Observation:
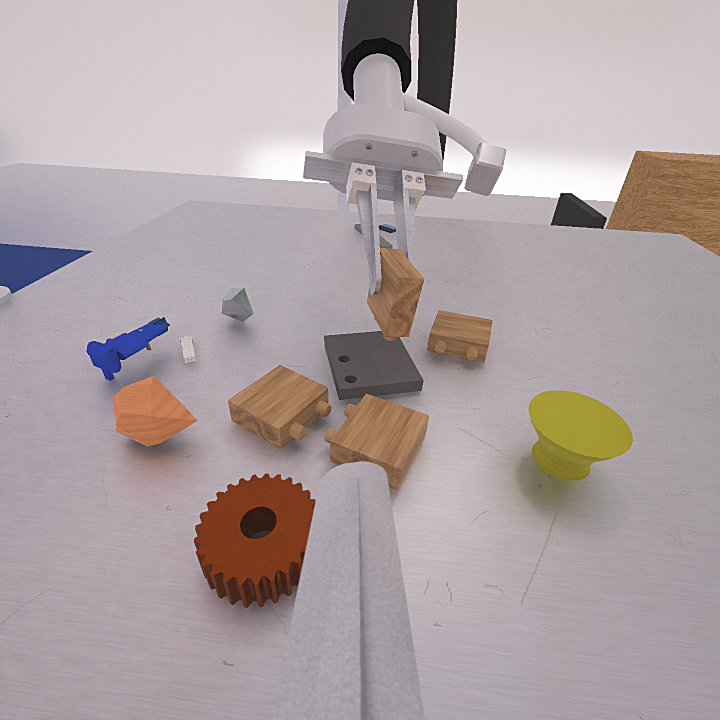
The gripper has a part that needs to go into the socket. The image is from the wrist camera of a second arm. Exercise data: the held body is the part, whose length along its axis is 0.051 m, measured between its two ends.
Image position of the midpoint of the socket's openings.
x=347, y=368

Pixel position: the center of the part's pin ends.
x=384, y=328

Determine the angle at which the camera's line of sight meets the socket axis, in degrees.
54 degrees

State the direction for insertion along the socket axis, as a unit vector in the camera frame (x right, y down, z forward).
[-0.04, 0.82, 0.57]

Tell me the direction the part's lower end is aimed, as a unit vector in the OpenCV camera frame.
[-0.16, 0.81, 0.57]

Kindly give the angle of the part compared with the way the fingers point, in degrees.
57 degrees

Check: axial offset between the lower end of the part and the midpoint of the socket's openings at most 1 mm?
No

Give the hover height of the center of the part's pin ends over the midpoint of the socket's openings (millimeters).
26.9 mm

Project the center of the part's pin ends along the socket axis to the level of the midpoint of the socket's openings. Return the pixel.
x=381, y=358

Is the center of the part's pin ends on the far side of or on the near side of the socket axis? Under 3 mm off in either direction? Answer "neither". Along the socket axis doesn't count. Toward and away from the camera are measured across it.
Far side

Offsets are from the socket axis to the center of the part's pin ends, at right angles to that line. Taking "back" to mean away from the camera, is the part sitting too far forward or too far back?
too far back

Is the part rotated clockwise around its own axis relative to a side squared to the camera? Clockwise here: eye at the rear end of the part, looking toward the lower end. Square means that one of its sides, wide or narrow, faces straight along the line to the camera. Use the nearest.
No

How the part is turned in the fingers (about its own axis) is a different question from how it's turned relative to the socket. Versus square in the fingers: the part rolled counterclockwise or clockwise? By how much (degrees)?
Counterclockwise, 6 degrees

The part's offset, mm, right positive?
25.3 mm

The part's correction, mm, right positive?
-25.3 mm
